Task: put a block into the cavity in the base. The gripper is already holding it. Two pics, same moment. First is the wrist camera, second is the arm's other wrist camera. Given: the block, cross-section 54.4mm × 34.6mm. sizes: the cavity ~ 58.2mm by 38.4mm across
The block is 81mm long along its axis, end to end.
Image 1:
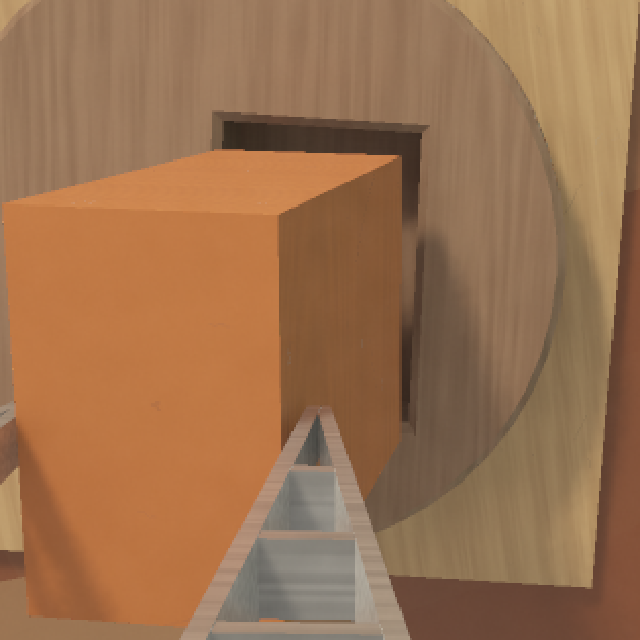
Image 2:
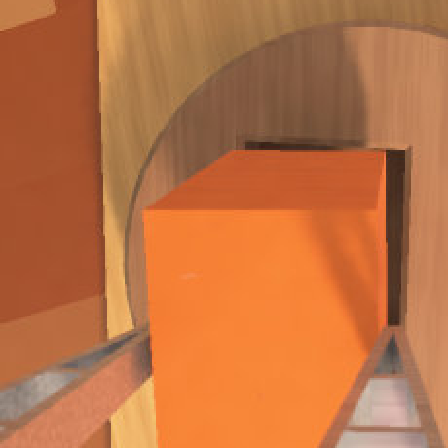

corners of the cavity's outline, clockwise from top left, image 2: (243, 141), (404, 150), (397, 379), (243, 372)
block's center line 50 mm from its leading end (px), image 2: (288, 325)
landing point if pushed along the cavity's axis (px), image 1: (319, 287)
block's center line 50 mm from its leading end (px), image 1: (225, 364)
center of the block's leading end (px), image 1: (310, 298)
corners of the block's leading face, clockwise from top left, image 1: (217, 149), (401, 156), (400, 441), (224, 431)
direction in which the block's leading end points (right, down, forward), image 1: [0.10, -0.21, 0.97]
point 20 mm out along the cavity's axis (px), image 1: (298, 297)
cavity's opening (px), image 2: (322, 264)

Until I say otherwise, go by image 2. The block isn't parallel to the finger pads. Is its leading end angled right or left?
left
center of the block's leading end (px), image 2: (312, 265)

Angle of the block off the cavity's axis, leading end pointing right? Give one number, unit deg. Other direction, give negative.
-5

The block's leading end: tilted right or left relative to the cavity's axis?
left

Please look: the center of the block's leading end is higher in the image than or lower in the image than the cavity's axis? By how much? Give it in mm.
higher, 2 mm

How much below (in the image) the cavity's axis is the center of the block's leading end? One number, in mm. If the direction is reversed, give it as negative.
-2

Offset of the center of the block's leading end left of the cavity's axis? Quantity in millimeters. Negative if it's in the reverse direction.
+1

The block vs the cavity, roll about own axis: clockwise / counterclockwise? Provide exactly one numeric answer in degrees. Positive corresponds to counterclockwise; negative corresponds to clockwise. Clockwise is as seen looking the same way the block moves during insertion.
+2
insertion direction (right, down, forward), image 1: [0.01, -0.21, 0.98]
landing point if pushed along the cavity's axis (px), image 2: (319, 255)
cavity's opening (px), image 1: (316, 276)
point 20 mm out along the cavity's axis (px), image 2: (308, 283)
